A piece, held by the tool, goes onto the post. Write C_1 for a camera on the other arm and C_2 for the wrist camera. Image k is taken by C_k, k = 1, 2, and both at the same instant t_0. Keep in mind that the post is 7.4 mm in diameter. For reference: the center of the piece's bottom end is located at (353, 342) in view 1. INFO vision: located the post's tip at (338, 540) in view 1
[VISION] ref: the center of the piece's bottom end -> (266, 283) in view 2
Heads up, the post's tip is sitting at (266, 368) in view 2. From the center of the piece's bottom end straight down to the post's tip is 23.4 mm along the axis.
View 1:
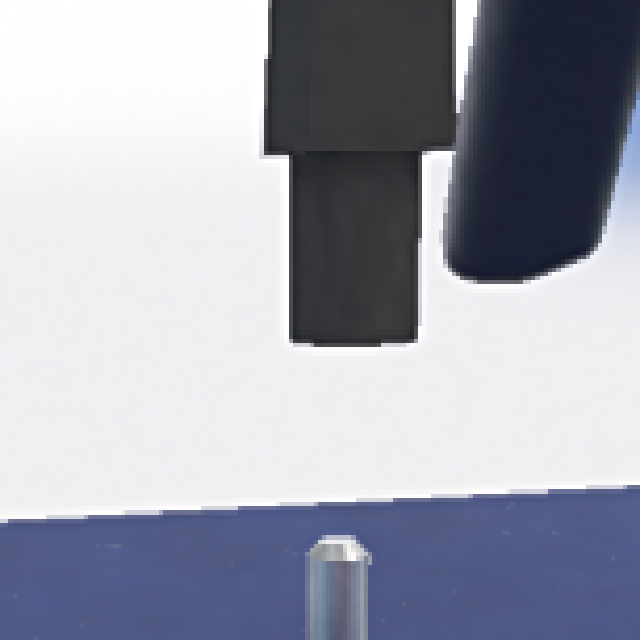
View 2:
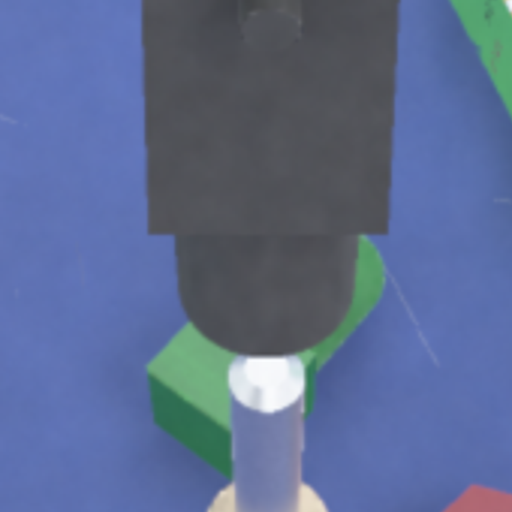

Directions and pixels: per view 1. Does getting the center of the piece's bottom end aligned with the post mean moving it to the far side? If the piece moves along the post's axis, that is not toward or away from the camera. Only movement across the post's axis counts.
Yes
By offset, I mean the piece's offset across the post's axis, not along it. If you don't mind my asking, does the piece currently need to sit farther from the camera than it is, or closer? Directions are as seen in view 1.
farther
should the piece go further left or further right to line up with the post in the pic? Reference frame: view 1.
further left
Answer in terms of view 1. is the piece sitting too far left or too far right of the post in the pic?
too far right
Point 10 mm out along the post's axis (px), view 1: (339, 456)
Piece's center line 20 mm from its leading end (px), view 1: (356, 153)
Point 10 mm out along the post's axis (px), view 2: (266, 317)
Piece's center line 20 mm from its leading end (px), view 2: (267, 135)
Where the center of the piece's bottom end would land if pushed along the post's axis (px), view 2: (266, 410)
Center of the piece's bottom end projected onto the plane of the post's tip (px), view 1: (350, 547)
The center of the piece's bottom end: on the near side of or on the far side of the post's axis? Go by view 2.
Near side
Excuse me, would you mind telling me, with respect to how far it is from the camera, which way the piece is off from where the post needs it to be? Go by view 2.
Too near the camera
